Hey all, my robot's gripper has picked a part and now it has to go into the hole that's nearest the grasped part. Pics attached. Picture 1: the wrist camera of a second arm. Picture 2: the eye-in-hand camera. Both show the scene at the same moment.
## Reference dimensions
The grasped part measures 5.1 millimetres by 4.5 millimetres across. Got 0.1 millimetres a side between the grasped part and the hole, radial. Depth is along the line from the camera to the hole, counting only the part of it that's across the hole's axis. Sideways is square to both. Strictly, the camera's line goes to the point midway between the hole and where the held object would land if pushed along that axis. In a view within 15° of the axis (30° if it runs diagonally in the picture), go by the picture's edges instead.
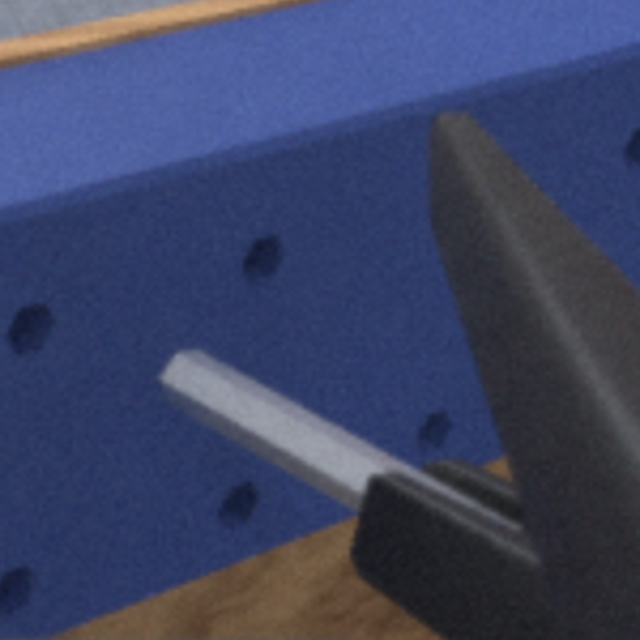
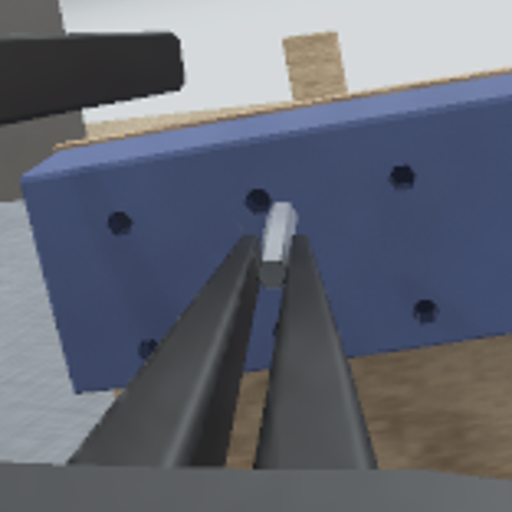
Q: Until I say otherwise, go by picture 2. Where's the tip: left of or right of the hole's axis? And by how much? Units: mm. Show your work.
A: Tip at [282, 214], hole at [258, 201]
Gap along the axis ≈ 13.0 mm
Pushed straight in, it lands at [290, 197]
Its miss has a component of 27.1 px right
Scale that way ≈ 5.33 px/mm
Offset = 27.1 / 5.33 = 5.1 mm
Answer: right, 5.1 mm
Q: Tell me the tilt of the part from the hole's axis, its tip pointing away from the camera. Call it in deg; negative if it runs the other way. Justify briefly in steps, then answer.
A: If it were straight, the part would be seen about 16° from end-on
It's seen about 14° from end-on
Its rear end leans 16 - 14 = 2° toward the camera, so its tip points away from the camera
Answer: 2
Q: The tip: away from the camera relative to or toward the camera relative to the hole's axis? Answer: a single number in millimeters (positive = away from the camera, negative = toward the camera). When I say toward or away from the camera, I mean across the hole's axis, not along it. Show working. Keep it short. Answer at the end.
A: Picture 2: tip at [282, 214], hole at [258, 201]
Picture 1: tip at [178, 374], hole at [30, 329]
Let g be the gap along the axis, d the offset away from picture 2's camera, and s the offset to the right in picture 2
s ≈ 5.1 mm
In picture 2 it looks 0.0 mm out along the axis: 0.28 g + 0.96 d - 0.04 s = 0.0
In picture 1 it looks 12.7 mm out along the axis: 0.72 g + 0.04 d + 0.69 s = 12.7
Solving: g = 12.9 mm, d = -3.6 mm
Answer: -3.6
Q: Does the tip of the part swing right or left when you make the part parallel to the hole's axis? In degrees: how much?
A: right, 3°
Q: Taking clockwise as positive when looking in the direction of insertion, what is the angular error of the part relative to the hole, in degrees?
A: 10°
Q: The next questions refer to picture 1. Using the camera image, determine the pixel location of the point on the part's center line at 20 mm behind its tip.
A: [351, 471]
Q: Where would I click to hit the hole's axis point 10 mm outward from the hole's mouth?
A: [101, 376]
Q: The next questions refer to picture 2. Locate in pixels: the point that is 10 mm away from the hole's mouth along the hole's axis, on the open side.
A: [250, 214]
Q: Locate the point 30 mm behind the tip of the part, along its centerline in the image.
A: [273, 262]
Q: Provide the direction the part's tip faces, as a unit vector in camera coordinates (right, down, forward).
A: [0.00, -0.22, 0.97]
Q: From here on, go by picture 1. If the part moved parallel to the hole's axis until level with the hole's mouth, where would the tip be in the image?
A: [85, 315]
